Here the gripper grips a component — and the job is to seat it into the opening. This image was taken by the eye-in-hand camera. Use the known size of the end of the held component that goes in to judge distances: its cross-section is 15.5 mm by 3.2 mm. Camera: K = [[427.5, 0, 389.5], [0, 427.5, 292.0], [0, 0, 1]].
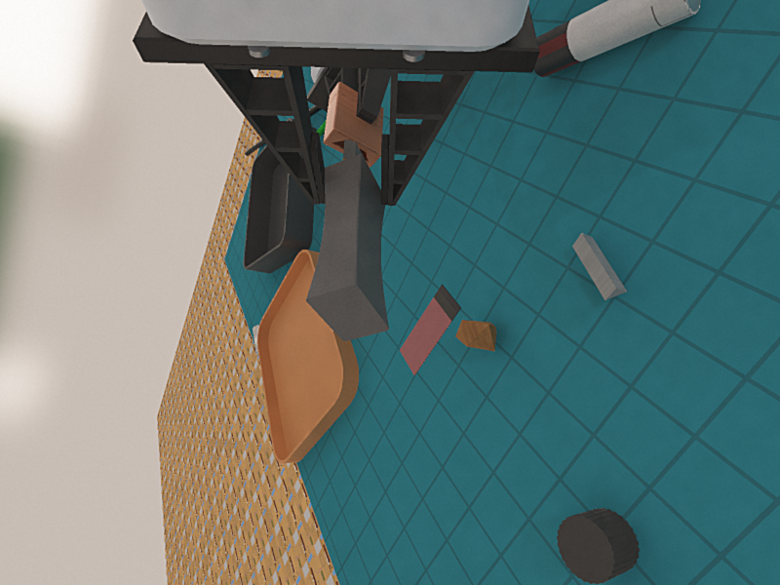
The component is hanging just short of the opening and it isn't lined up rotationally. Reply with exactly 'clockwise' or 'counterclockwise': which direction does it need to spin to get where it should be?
counterclockwise
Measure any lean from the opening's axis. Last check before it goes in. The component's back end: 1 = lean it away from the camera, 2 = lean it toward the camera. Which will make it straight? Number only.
1
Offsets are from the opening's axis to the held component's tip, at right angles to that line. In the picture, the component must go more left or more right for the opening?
More left
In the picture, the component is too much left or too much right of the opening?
Too much right
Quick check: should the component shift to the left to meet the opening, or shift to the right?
It should shift to the left.
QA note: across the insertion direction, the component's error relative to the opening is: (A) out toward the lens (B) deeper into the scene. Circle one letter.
A
